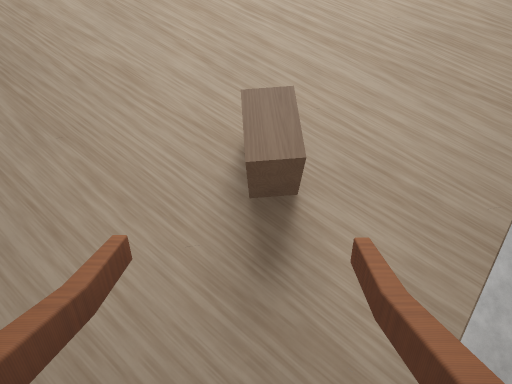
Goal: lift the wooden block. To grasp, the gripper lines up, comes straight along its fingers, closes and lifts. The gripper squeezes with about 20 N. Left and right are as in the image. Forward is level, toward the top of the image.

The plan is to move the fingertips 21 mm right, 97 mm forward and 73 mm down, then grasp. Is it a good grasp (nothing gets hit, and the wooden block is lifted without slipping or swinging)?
Yes
